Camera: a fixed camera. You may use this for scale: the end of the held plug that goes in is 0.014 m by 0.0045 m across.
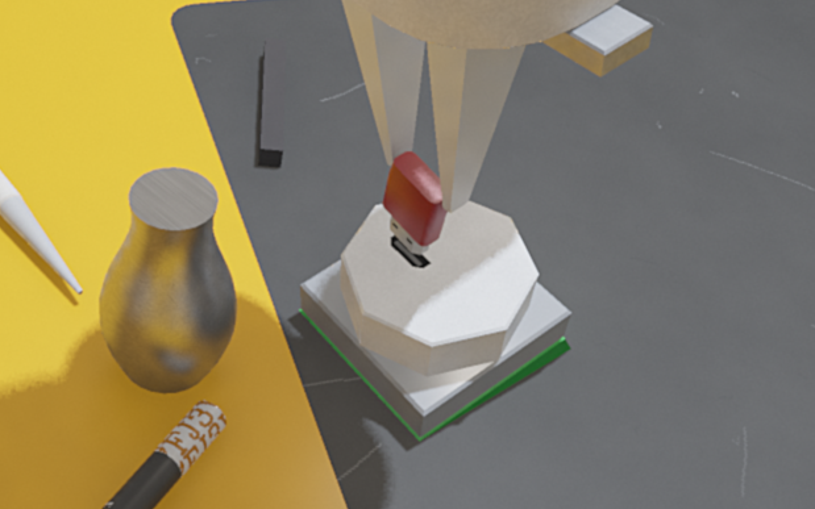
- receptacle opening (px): [408, 251]
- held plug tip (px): [406, 237]
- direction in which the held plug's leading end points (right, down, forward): [0.01, 0.50, 0.87]
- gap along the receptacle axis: 6.8 mm
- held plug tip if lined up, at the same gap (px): [409, 237]
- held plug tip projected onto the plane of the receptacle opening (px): [404, 251]
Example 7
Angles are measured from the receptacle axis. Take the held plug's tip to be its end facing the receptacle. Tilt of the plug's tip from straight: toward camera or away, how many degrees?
Away, 5°
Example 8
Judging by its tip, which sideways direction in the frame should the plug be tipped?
Right
